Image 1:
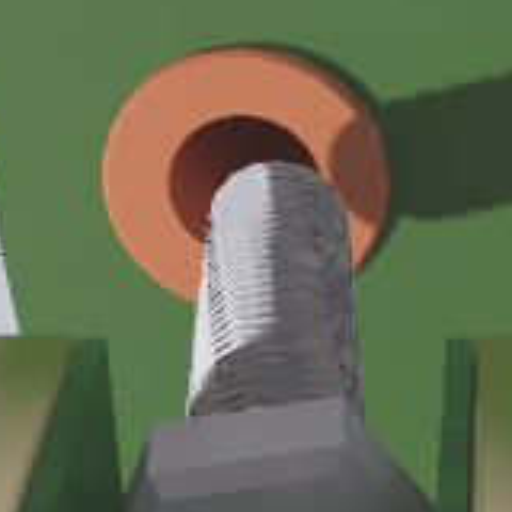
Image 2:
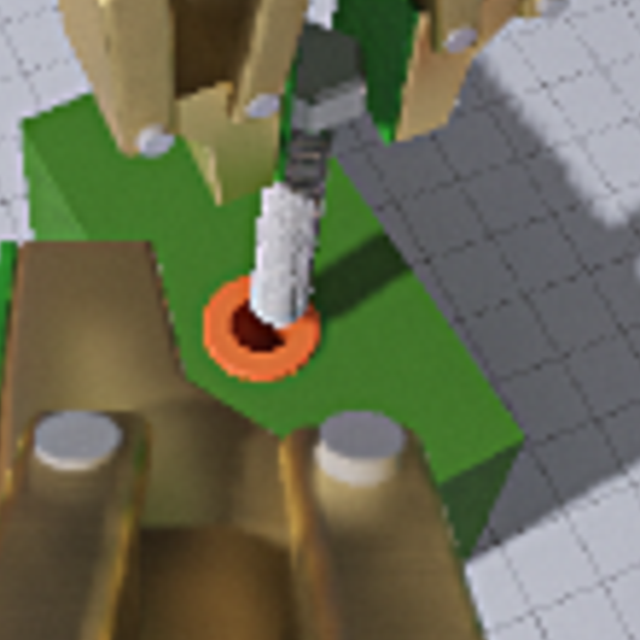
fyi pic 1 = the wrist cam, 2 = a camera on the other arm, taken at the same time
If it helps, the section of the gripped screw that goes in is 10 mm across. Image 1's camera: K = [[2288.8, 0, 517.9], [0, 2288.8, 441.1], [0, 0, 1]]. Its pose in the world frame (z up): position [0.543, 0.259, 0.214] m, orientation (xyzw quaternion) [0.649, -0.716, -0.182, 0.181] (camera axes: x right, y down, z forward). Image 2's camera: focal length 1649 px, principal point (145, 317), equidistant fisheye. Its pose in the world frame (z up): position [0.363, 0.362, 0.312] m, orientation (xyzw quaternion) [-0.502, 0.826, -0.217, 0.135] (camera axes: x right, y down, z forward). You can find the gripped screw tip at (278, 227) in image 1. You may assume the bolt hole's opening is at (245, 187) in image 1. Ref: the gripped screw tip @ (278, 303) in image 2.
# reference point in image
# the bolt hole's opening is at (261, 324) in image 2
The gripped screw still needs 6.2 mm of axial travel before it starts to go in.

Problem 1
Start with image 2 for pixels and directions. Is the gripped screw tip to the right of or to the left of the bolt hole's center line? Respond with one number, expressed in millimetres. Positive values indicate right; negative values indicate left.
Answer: 2.6

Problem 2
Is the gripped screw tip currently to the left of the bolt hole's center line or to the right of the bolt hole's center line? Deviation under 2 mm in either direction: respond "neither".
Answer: right

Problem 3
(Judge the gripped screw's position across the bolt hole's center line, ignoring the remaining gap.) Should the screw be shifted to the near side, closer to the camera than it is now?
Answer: Yes

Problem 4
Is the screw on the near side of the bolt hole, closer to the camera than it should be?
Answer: No

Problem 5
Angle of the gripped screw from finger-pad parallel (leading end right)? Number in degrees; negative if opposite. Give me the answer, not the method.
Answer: -5

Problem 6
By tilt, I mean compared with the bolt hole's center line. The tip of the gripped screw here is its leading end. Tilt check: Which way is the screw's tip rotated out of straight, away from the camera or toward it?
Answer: The tip is rotated 7° toward the camera.

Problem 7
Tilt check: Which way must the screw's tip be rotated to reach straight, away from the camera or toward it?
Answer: The tip must be rotated 7° away from the camera.
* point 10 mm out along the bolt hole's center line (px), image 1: (233, 246)
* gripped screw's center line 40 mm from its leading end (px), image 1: (274, 461)
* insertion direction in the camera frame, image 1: [-0.02, -0.50, 0.87]
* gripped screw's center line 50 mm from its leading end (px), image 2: (306, 95)
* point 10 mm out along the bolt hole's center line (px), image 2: (264, 295)
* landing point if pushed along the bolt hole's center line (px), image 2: (276, 321)
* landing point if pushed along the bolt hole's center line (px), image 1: (284, 191)

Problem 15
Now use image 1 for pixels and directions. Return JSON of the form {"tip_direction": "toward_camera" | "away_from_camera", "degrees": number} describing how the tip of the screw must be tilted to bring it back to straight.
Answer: {"tip_direction": "toward_camera", "degrees": 7}

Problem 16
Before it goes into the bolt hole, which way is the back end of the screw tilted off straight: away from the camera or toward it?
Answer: The back end is tilted 7° toward the camera.

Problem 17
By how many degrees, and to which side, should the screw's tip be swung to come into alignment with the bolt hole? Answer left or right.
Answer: 2 degrees, right

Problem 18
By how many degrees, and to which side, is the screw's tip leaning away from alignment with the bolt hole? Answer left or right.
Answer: 2 degrees, left

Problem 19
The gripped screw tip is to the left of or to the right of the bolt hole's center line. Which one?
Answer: right
